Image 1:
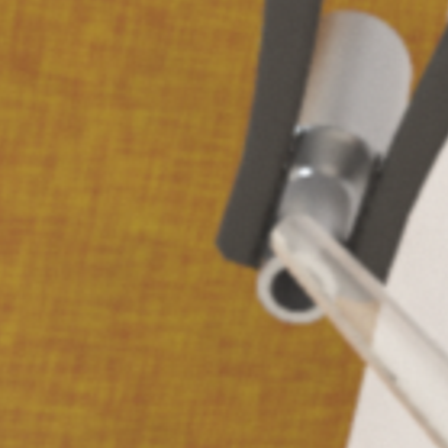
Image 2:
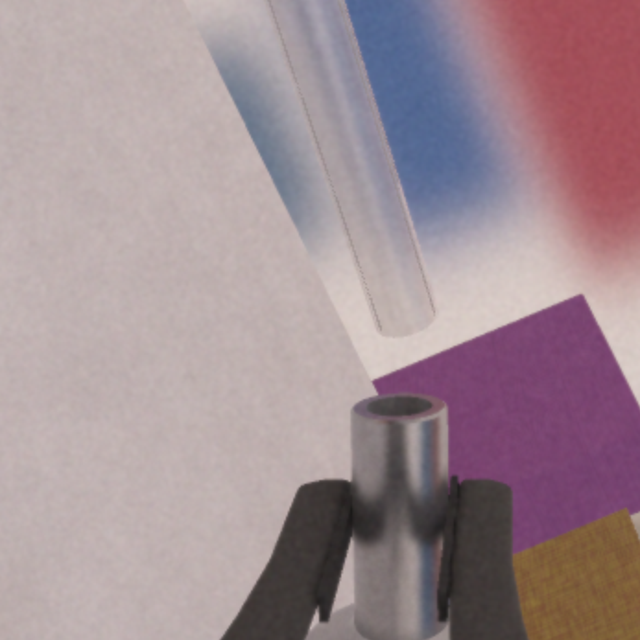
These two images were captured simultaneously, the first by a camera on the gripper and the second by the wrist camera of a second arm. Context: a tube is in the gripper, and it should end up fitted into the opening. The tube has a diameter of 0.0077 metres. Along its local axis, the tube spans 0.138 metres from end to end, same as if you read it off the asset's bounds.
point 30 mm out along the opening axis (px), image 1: (272, 391)
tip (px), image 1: (296, 239)
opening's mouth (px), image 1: (296, 289)
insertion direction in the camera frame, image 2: [0.00, 0.99, 0.10]
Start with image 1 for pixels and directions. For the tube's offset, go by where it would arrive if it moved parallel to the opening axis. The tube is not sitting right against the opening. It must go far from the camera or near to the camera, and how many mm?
Far from the camera, by 17.9 mm.
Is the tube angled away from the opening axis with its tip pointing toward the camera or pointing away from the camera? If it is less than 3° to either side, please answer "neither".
away
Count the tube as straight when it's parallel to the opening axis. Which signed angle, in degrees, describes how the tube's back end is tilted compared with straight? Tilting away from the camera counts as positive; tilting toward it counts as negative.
-19°
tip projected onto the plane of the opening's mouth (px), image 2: (409, 450)
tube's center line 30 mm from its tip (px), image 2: (330, 81)
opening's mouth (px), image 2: (399, 406)
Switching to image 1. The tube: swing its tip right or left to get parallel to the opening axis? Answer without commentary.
right
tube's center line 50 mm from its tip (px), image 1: (379, 327)
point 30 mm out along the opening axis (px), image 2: (396, 189)
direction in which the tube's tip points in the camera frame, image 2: [0.22, 0.88, 0.43]
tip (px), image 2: (407, 318)
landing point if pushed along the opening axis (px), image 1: (308, 192)
